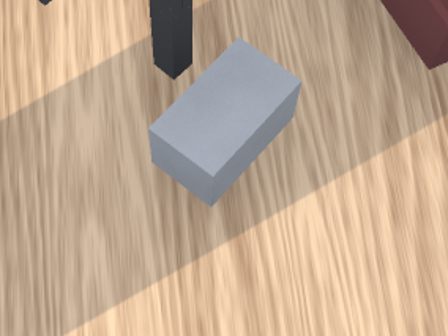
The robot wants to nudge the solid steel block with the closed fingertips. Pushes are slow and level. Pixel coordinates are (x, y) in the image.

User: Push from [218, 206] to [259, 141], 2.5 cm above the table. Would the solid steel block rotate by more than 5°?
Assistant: No
